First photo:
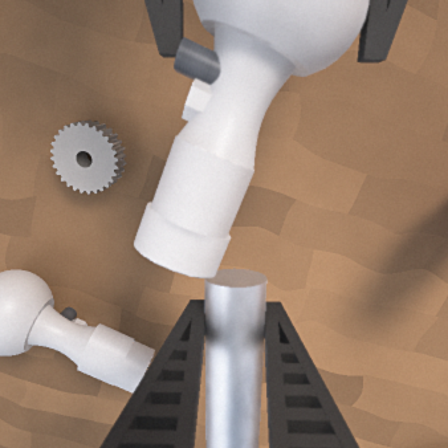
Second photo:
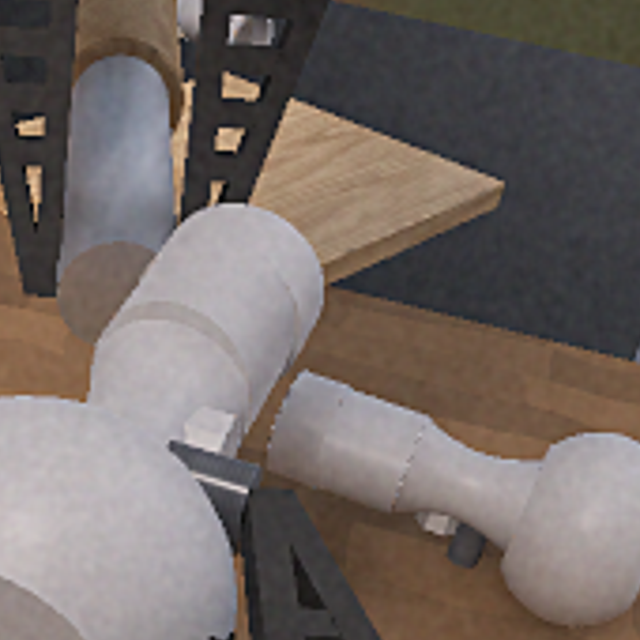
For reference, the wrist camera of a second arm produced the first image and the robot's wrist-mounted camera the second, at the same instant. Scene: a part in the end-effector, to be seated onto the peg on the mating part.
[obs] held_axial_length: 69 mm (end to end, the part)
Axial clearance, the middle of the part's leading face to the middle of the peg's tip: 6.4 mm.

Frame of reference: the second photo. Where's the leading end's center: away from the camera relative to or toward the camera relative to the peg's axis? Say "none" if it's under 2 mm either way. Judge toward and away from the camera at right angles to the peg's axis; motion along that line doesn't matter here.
Toward

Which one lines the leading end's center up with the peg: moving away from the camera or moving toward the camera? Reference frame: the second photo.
Away

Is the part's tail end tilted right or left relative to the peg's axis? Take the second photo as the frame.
Left
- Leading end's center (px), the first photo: [175, 259]
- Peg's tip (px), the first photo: [235, 277]
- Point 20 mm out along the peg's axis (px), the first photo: [237, 196]
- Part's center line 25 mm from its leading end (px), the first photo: [215, 154]
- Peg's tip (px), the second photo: [118, 297]
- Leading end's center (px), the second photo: [243, 280]
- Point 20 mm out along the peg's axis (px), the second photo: [118, 387]
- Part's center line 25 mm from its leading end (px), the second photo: [169, 392]
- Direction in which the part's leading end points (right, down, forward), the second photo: [0.40, -0.62, 0.68]
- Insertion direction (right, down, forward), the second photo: [0.03, -0.66, 0.75]
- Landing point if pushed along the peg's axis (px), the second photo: [239, 254]
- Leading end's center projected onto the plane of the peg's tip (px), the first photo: [175, 285]

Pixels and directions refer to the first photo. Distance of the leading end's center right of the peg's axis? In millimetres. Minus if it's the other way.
-14.6

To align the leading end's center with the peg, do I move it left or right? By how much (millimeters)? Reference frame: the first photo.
Right, 14.6 mm
